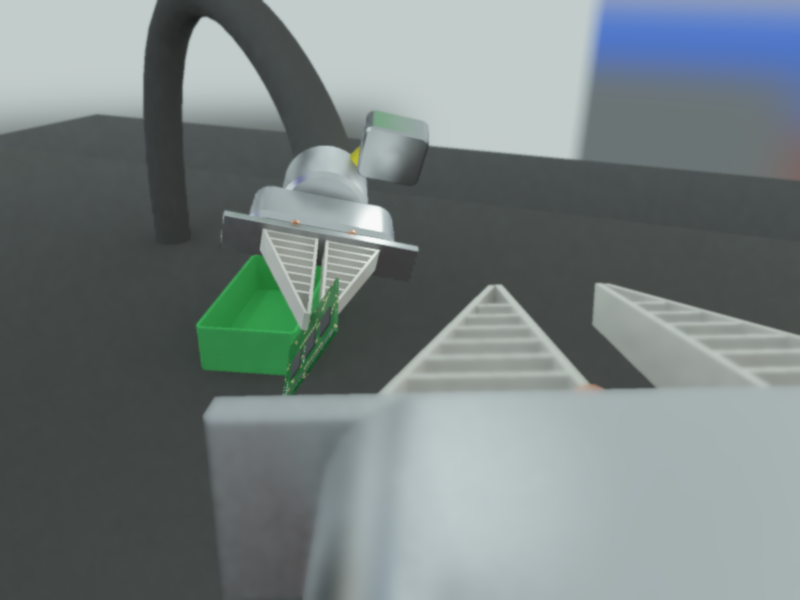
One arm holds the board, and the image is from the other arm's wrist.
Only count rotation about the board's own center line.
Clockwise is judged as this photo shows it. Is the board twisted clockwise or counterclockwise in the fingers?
Clockwise

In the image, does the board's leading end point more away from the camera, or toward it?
Toward
